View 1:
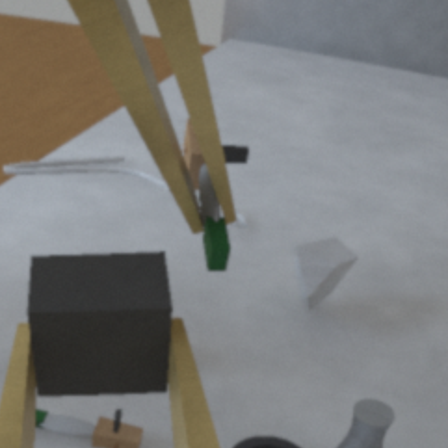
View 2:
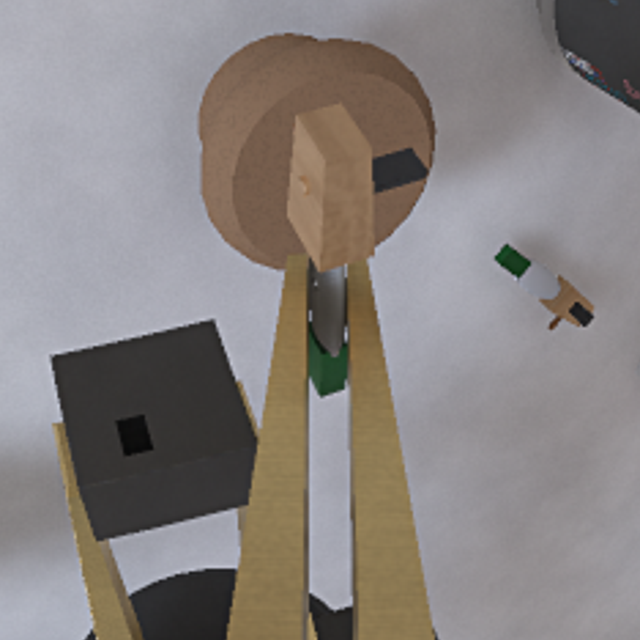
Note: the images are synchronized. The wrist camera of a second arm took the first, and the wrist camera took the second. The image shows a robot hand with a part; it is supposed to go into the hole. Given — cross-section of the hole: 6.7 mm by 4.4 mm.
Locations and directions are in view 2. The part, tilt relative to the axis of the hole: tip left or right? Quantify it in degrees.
left, 2°
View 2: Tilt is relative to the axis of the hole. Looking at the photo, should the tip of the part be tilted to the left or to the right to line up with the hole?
To the right.
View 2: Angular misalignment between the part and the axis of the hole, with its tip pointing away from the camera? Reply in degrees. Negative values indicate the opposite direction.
1
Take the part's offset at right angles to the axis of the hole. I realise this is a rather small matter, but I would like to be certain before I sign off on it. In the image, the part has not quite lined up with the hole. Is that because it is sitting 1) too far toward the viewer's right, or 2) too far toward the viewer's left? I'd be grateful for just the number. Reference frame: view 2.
1
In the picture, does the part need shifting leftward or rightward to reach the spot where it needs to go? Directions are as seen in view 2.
It needs shifting leftward.
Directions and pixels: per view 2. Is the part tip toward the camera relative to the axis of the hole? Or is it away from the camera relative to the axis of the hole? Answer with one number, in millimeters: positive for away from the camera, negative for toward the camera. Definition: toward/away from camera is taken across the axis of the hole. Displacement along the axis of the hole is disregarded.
4.3
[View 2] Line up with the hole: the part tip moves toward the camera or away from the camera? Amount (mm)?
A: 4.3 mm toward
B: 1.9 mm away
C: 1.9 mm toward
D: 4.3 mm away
A
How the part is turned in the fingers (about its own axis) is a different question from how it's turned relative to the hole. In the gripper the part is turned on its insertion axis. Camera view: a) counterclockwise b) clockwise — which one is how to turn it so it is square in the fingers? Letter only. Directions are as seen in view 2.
b
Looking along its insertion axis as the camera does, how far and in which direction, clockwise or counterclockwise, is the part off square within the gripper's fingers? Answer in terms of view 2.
It's 23° counterclockwise off square in the fingers.
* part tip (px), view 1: (219, 261)
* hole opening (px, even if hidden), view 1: (81, 278)
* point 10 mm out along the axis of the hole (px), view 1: (81, 246)
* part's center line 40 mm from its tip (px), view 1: (199, 151)
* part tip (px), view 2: (324, 379)
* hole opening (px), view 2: (134, 435)
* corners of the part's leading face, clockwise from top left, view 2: (305, 369), (327, 361), (343, 390), (320, 398)
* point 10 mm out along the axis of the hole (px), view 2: (124, 395)
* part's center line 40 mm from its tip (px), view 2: (331, 184)
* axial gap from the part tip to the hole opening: 2.7 mm
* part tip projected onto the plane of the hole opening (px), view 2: (324, 390)
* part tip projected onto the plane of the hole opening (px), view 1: (221, 270)
